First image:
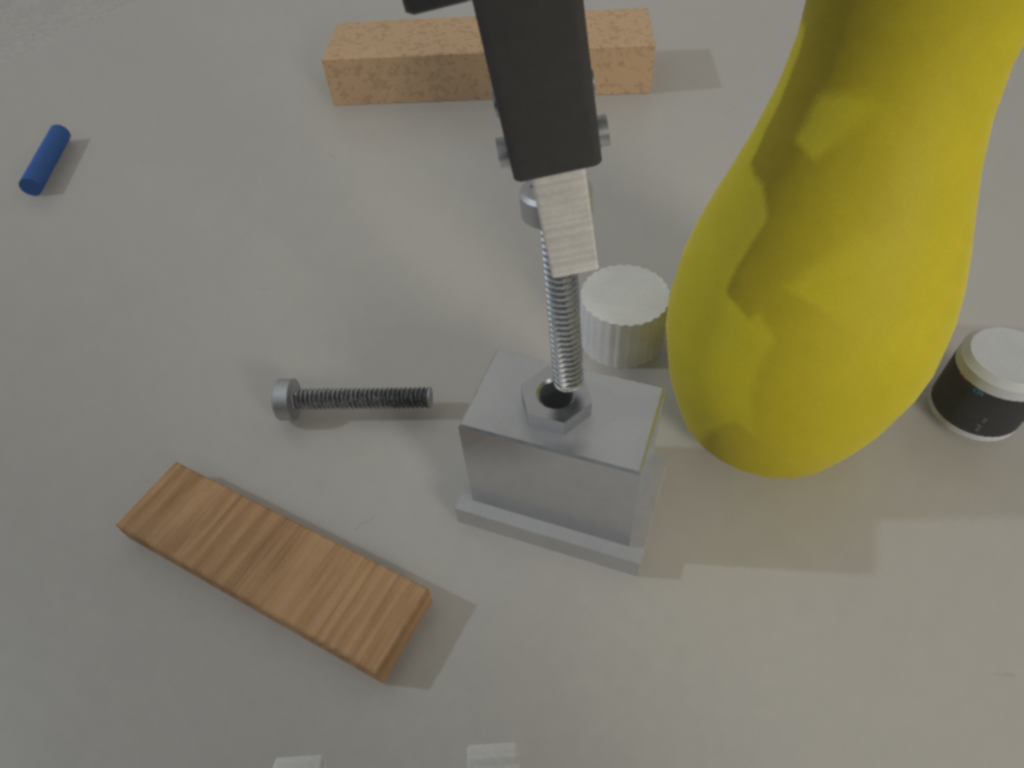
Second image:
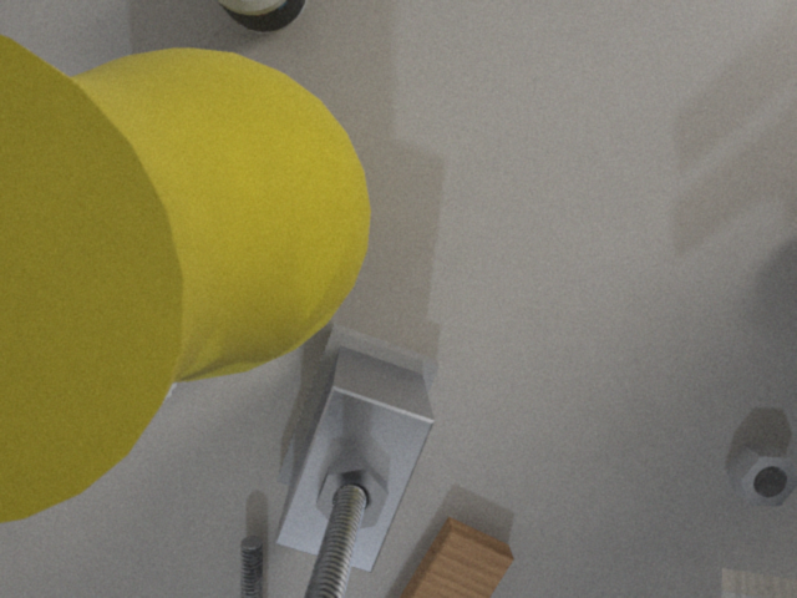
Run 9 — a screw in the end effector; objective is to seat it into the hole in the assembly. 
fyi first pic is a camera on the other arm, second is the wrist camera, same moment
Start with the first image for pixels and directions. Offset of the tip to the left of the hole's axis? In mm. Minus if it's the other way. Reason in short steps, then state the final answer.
Tip at x=568, y=382, hole at x=555, y=393
Gap along the axis ≈ 4.3 mm
Pushed straight in, it lands at x=568, y=392
Its miss has a component of 12.8 px to the right
Scale that way ≈ 3.78 px/mm
Offset = 12.8 / 3.78 = 3.4 mm
Final answer: -3.4

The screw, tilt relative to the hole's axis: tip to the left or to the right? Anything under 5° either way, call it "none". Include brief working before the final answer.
Tip at x=568, y=382
30 mm back along its center line: x=562, y=288
If it were straight, that would be at x=569, y=298
The difference has a component of 7.4 px to the left
At about 4.39 px/mm, that's 7.4 / 4.39 = 1.7 mm
Its back end leans asin(1.7 / 30) = 3° that way, so its tip points to the right
Final answer: none

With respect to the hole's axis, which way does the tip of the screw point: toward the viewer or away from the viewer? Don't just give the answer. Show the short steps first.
Tip at x=568, y=382
30 mm back along its center line: x=562, y=288
If it were straight, that would be at x=569, y=298
The difference has a component of 11.1 px away from the viewer
At about 3.02 px/mm, that's 11.1 / 3.02 = 3.7 mm
Its back end leans asin(3.7 / 30) = 7° that way, so its tip points toward the viewer
Final answer: toward
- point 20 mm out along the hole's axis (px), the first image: x=555, y=342
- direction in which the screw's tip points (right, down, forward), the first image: [0.11, 0.72, 0.69]
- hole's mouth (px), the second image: x=352, y=500
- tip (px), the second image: x=351, y=497
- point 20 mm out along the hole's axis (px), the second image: x=349, y=546
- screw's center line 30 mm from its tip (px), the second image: x=329, y=579
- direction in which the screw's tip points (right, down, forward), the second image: [0.08, -0.25, 0.97]
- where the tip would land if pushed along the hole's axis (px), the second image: x=352, y=489
